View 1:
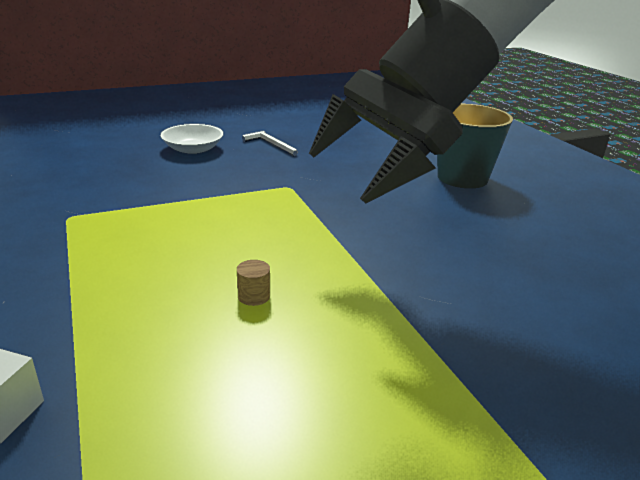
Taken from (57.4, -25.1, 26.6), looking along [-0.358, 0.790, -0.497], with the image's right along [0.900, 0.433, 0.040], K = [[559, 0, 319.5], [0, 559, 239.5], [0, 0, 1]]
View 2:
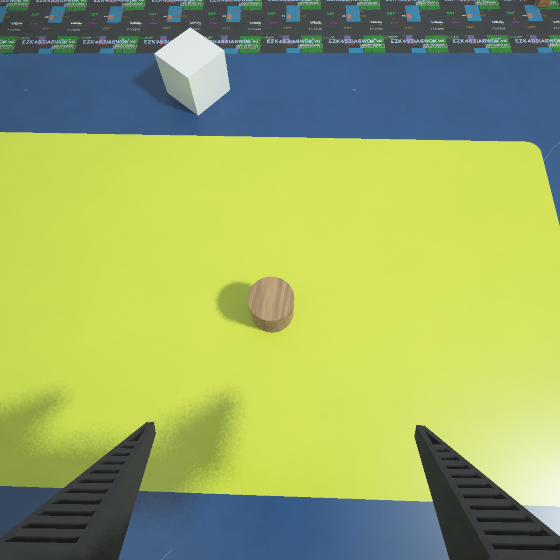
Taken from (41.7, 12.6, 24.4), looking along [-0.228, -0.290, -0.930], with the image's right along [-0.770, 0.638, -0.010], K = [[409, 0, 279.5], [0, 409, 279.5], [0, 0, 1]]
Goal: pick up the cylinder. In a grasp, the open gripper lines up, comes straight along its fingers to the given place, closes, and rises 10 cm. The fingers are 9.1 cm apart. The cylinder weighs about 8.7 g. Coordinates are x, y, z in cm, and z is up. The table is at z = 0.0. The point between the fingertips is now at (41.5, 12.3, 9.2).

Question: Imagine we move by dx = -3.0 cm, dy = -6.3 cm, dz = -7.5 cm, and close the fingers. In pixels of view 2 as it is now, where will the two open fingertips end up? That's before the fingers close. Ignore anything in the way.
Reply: (176, 307) and (333, 309)

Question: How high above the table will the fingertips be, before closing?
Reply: 1.7 cm

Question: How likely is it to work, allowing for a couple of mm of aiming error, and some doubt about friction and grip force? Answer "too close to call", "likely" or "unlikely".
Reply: too close to call
